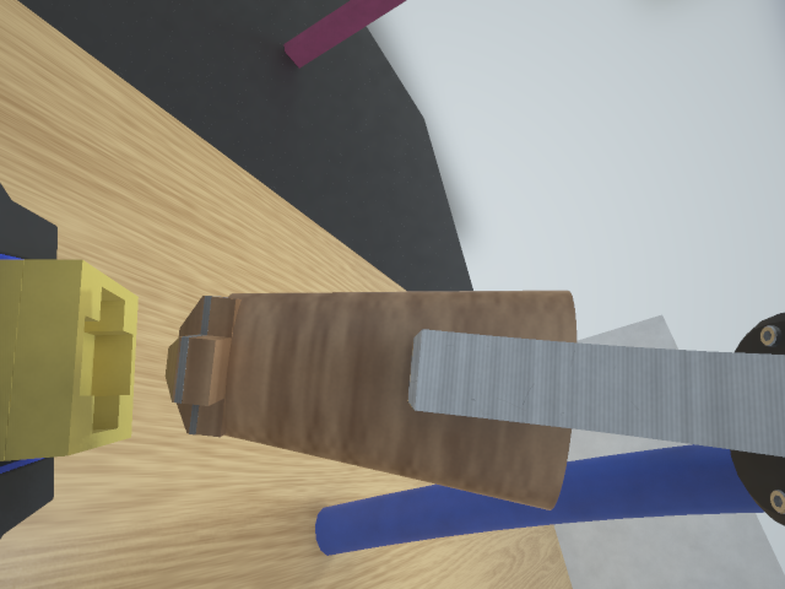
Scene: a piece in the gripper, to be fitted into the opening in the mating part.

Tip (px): (182, 358)
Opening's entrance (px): (110, 360)
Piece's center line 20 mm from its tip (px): (279, 368)
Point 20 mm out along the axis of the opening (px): (206, 356)
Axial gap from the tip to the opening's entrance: 17 mm
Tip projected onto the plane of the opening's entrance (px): (86, 362)
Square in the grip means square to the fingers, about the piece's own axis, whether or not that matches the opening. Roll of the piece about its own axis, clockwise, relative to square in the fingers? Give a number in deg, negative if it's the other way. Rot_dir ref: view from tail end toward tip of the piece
-10
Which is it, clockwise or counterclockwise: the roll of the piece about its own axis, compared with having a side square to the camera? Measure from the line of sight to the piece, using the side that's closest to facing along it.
Counterclockwise
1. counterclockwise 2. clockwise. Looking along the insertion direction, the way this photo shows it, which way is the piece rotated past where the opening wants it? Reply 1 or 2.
1
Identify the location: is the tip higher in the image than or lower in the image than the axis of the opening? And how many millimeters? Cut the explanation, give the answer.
0 mm
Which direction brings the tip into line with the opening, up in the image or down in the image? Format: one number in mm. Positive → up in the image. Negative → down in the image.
0
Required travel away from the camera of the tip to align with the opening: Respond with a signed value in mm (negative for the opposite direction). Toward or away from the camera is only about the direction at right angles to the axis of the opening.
13
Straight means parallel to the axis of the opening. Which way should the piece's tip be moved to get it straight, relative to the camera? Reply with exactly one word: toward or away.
toward
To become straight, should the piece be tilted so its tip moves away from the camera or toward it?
It should be tilted so its tip moves toward the camera.
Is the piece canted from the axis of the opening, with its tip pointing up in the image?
Yes
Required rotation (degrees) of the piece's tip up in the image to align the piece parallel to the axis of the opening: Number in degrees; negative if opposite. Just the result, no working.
-8
